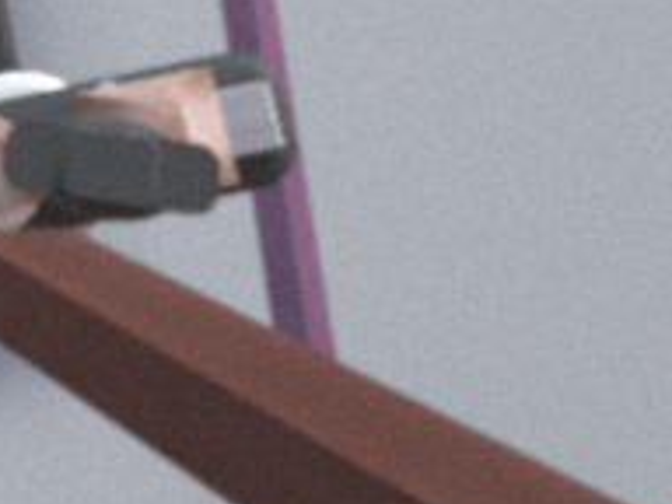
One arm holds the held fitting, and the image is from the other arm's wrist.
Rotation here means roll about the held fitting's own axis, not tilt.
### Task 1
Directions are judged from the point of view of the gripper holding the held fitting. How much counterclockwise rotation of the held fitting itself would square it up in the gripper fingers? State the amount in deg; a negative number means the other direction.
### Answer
-19
